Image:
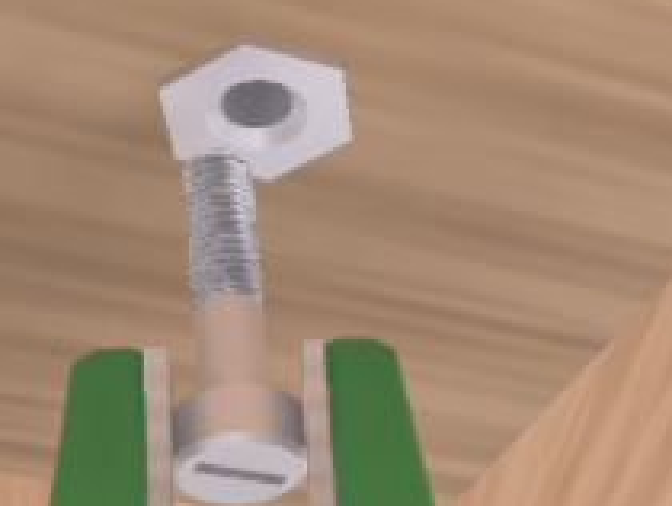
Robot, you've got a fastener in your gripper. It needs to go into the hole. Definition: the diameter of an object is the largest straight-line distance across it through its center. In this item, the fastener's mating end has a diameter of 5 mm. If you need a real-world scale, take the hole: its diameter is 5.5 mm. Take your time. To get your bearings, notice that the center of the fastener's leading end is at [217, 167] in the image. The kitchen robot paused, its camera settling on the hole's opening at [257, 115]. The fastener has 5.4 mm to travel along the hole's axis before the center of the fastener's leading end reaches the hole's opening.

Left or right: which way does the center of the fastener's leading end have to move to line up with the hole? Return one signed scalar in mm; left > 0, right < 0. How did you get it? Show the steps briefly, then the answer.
Tip at [217, 167], hole at [257, 115]
Gap along the axis ≈ 5.4 mm
Pushed straight in, it lands at [214, 111]
Its miss has a component of 42.8 px left
Scale that way ≈ 13.48 px/mm
Offset = 42.8 / 13.48 = 3.2 mm
Answer: -3.2

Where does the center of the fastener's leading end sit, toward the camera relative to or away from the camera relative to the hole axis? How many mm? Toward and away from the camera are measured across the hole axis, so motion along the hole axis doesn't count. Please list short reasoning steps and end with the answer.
Tip at [217, 167], hole at [257, 115]
Gap along the axis ≈ 5.4 mm
Pushed straight in, it lands at [214, 111]
Its miss has a component of 6.5 px toward the camera
Scale that way ≈ 8.85 px/mm
Offset = 6.5 / 8.85 = 0.7 mm
Answer: 0.7 mm toward
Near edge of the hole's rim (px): [256, 90]
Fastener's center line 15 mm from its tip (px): [230, 340]
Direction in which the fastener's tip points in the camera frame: [-0.11, -0.86, 0.51]
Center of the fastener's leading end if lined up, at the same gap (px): [261, 171]
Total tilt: 2°
